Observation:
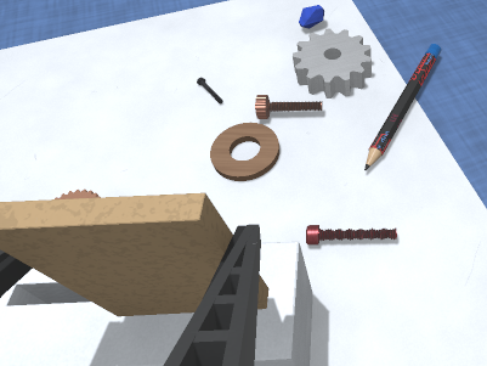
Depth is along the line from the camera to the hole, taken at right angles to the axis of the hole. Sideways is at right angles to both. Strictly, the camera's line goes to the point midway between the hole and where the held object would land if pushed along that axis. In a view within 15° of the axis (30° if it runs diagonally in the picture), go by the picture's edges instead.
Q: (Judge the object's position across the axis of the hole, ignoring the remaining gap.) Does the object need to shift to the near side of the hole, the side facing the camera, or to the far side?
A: far

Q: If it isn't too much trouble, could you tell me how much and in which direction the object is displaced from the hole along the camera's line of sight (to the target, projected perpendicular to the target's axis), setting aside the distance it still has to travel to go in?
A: 34.8 mm toward the camera

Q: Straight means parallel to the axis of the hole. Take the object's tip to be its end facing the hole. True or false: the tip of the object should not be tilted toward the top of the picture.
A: True
